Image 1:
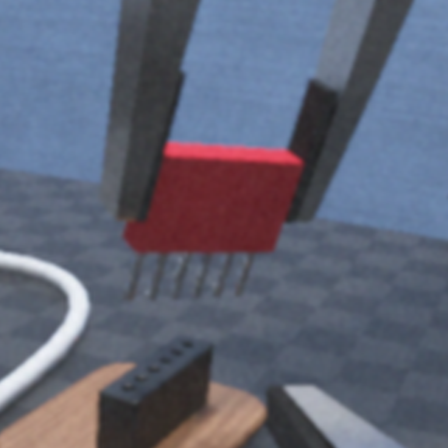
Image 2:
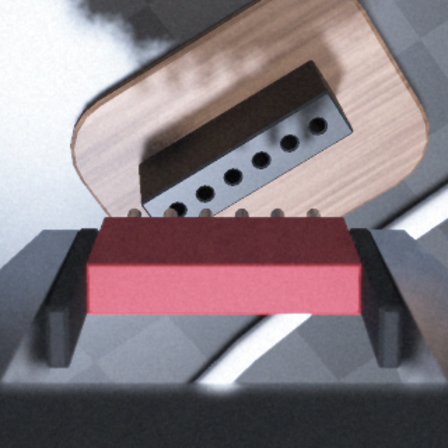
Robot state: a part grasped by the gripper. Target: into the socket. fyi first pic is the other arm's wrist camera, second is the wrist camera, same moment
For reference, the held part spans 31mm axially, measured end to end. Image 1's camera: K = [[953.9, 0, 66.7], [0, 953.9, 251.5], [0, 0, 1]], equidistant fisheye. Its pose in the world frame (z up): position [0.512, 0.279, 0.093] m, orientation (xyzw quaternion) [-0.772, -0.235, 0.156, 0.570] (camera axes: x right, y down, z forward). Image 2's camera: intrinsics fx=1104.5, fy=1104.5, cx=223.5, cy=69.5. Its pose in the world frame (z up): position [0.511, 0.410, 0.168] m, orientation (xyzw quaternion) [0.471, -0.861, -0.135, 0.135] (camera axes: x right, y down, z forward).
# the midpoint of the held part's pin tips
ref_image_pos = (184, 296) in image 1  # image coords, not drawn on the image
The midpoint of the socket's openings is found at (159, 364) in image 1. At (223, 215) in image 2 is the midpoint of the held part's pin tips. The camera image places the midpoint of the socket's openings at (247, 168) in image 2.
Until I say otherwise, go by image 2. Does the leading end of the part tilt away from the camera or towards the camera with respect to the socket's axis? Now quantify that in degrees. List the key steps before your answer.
Leading end at (223, 215)
30 mm back along its center line: (223, 288)
If it were straight, that would be at (250, 338)
The difference has a component of 51.1 px towards the camera
At about 7.28 px/mm, that's 51.1 / 7.28 = 7.0 mm
Its tail end leans asin(7.0 / 30) = 13° that way, so its leading end points away from the camera
So: away, 13°
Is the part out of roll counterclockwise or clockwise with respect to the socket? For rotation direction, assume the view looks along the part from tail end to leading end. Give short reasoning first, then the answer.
Across its leading end, its midline runs from (129, 215) to (318, 215)
Matched to the socket, that would run from (144, 263) to (304, 166)
So it's rolled about 32° clockwise
So: clockwise
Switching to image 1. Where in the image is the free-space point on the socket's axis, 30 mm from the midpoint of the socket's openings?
(169, 216)
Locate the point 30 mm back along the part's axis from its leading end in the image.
(227, 155)
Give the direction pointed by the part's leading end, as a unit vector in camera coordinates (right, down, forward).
[-0.21, 0.87, 0.44]
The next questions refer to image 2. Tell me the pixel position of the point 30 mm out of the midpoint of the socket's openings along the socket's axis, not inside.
(276, 272)
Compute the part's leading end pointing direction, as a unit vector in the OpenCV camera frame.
[0.00, -0.15, 0.99]
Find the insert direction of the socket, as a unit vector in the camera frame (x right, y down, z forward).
[-0.10, -0.36, 0.93]
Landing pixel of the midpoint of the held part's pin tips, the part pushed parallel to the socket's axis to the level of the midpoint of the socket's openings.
(214, 173)
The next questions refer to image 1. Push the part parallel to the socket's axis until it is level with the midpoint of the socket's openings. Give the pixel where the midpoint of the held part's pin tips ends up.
(179, 359)
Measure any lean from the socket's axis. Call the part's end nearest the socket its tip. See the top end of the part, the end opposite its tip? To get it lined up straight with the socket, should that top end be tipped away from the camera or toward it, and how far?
Away from the camera, 7 degrees.
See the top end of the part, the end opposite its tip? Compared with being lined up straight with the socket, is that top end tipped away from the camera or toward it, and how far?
Toward the camera, 7 degrees.
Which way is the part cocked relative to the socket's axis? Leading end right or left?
left
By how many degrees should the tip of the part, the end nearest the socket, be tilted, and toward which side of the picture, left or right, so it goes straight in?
12° to the right
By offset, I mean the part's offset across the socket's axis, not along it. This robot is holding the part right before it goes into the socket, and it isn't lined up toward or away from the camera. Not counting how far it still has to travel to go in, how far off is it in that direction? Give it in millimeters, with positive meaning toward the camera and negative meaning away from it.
-3.1 mm
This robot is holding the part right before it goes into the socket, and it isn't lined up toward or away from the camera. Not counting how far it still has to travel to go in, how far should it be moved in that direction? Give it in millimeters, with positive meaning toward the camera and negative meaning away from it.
+3.1 mm
